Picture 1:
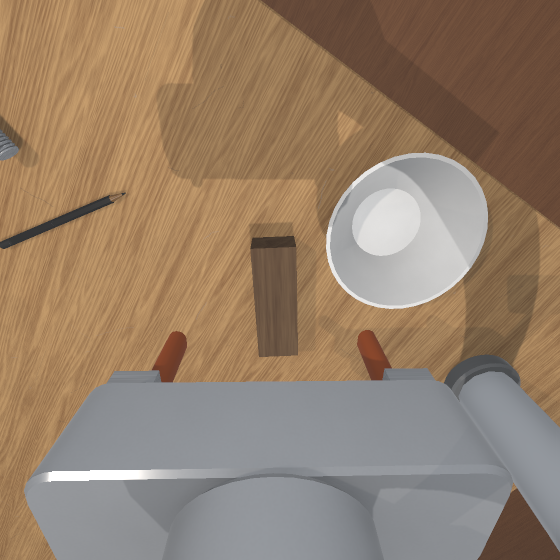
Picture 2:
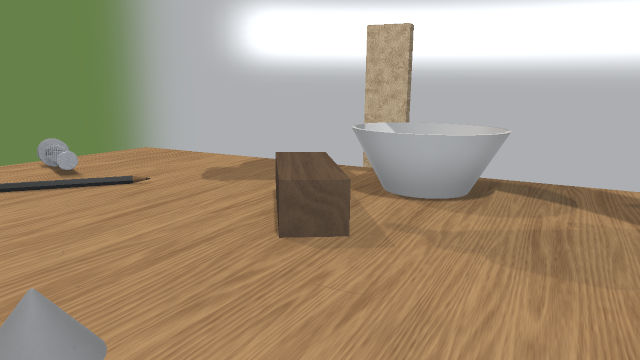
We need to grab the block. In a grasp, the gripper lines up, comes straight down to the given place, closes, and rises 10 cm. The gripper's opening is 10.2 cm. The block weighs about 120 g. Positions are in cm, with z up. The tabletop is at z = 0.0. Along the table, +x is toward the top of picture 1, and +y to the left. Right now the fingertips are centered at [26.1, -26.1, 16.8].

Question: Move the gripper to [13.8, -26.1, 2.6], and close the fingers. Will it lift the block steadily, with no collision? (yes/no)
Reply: no

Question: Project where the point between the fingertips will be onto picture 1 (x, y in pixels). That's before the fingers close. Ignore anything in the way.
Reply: [273, 355]

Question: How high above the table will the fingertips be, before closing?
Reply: 2.6 cm

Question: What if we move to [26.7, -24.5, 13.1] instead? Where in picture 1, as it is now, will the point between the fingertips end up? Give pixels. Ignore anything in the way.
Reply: [249, 302]

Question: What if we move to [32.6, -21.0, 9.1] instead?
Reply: [201, 205]
